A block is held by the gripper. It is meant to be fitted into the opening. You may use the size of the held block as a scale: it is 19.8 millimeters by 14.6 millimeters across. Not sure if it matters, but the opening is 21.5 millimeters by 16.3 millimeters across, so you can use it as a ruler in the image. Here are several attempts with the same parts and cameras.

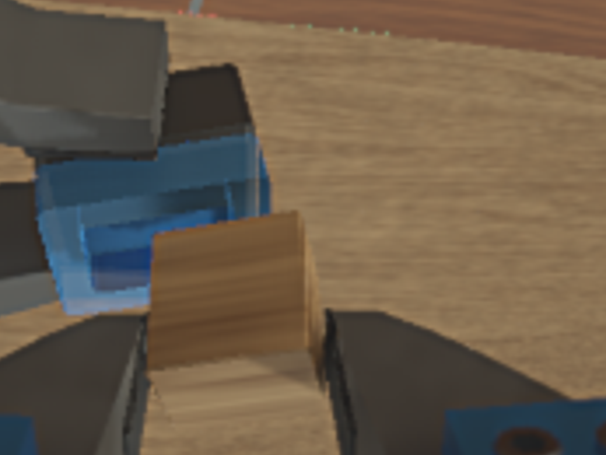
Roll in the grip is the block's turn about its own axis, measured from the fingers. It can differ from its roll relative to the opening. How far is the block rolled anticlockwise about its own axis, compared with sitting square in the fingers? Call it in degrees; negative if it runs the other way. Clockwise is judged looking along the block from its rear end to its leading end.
12

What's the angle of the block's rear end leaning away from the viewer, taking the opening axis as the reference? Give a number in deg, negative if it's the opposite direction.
-7

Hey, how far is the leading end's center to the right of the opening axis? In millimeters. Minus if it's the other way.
10.1
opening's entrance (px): [161, 251]
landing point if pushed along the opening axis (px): [229, 222]
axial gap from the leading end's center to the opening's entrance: 5.8 mm

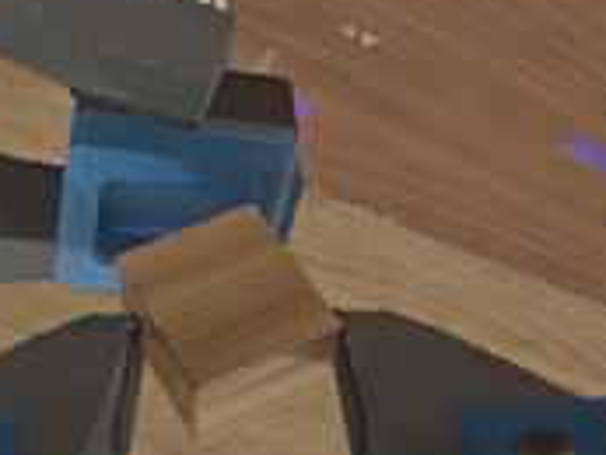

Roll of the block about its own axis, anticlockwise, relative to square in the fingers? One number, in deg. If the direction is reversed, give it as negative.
-2

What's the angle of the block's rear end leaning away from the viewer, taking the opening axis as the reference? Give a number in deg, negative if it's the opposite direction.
6

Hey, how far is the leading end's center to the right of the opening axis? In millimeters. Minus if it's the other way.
1.8
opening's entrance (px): [173, 232]
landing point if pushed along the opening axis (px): [186, 234]
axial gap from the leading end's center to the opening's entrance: 5.3 mm

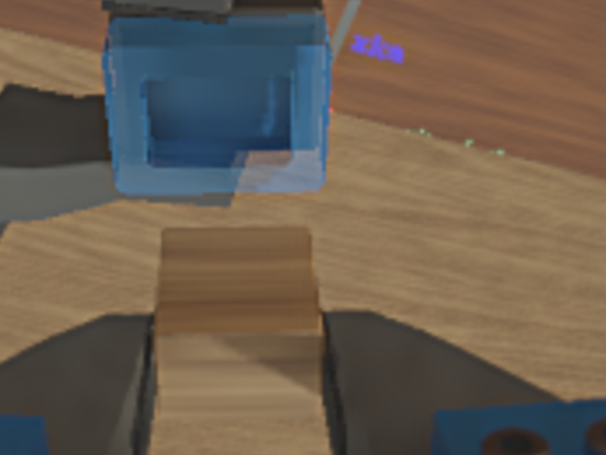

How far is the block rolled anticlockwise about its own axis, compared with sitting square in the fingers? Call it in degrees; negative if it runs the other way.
0

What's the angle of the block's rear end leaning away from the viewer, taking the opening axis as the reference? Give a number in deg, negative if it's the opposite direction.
-9

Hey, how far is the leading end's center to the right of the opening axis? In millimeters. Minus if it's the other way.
2.4
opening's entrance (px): [218, 123]
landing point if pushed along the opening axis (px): [235, 186]
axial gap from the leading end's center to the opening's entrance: 17.3 mm

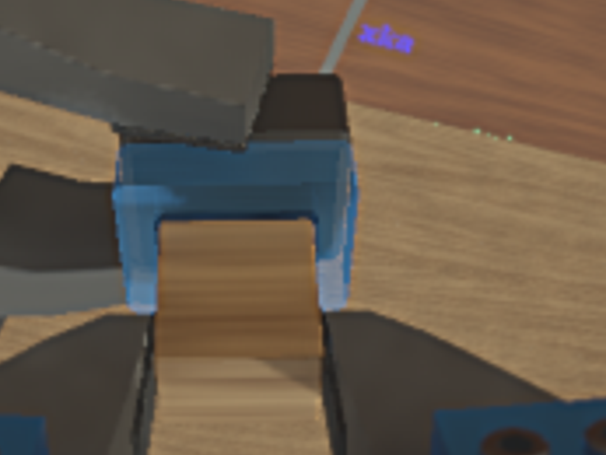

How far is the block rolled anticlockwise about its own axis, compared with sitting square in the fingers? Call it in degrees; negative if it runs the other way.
0

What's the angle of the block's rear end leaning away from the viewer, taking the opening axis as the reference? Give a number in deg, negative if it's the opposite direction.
0

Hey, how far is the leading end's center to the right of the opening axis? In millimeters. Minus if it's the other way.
0.0
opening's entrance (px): [236, 253]
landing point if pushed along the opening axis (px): [236, 253]
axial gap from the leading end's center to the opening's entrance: 0.5 mm

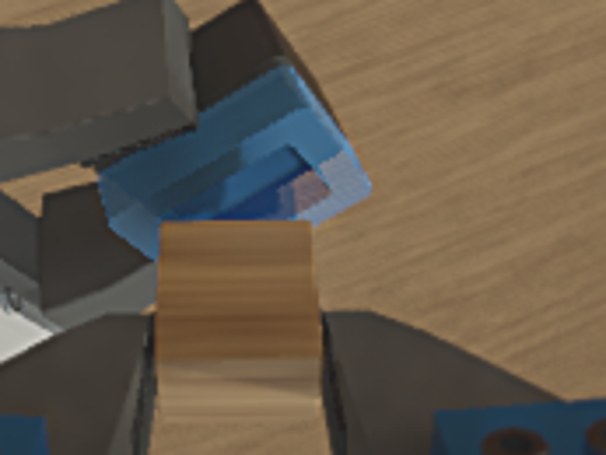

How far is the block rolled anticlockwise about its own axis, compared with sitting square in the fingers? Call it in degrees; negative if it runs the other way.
0

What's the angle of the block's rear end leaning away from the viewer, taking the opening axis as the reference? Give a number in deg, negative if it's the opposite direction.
-12

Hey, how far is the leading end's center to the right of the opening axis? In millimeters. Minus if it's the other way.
-3.7
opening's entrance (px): [246, 207]
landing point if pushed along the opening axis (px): [221, 215]
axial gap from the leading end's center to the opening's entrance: 7.1 mm
